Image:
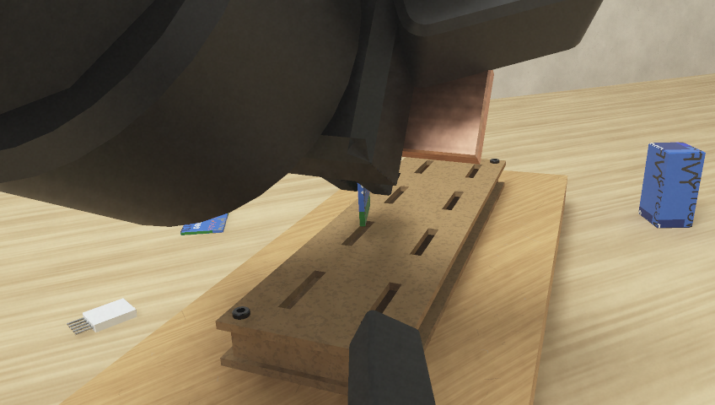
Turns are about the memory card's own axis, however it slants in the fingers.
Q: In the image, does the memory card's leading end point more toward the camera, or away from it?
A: Away
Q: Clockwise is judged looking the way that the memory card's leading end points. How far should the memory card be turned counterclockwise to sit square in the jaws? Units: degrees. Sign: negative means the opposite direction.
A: -15.9
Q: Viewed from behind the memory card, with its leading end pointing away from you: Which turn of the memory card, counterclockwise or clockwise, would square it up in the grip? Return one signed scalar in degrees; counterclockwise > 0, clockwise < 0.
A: -15.9
